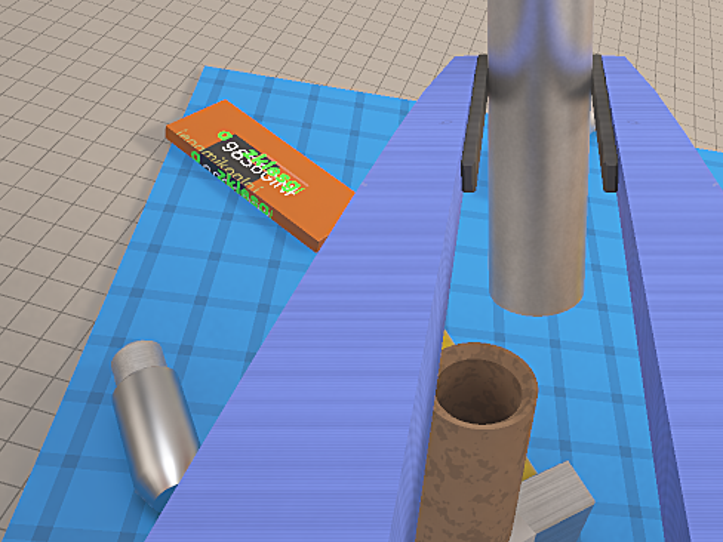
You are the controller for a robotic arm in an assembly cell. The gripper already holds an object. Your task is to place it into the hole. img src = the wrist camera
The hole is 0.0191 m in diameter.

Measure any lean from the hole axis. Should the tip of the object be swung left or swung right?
It should be swung left.
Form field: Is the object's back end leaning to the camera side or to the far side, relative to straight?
The back end leans 4° to the far side.
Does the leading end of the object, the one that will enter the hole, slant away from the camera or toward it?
toward
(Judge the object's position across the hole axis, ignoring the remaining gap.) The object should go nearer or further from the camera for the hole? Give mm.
Further, 10.3 mm.
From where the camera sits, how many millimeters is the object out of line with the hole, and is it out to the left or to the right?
8.1 mm, to the right
